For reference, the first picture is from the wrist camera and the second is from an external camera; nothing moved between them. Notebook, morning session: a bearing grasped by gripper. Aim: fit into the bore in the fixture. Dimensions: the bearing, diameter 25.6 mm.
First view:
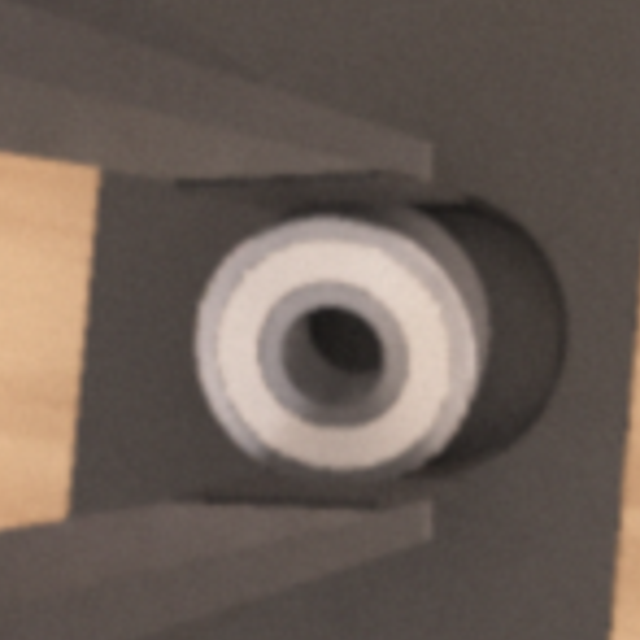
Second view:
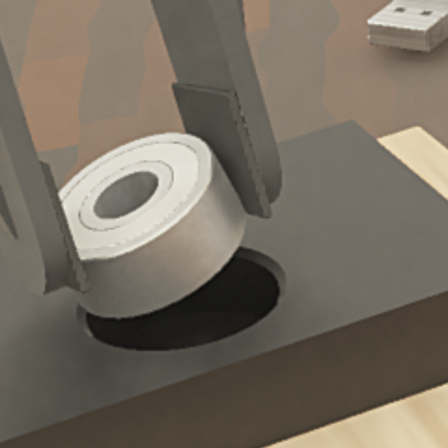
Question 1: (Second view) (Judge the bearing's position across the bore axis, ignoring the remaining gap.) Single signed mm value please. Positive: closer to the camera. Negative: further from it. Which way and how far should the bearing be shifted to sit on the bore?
6

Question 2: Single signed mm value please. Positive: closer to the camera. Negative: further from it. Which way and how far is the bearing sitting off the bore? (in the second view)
-6

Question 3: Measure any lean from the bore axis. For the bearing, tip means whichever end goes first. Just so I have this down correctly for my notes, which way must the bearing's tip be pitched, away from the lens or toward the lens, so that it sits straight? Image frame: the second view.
Toward

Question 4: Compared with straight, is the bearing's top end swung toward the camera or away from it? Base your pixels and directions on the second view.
The top end is swung toward the camera.

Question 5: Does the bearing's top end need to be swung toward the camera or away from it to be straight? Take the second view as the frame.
The top end needs to be swung away from the camera.

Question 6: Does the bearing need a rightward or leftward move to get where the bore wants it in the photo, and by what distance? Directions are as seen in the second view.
Rightward, 2 mm

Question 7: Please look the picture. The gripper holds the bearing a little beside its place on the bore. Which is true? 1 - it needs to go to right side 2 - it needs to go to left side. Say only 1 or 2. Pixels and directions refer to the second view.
1

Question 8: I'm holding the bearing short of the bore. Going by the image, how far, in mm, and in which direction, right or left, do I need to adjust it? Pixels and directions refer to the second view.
2 mm, right

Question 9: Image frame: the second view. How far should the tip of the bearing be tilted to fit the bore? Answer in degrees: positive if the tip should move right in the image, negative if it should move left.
-17.2°

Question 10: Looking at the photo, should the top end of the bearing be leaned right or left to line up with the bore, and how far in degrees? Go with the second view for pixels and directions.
Right, 17.2°

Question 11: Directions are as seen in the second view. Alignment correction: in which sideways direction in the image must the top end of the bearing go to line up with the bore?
Right
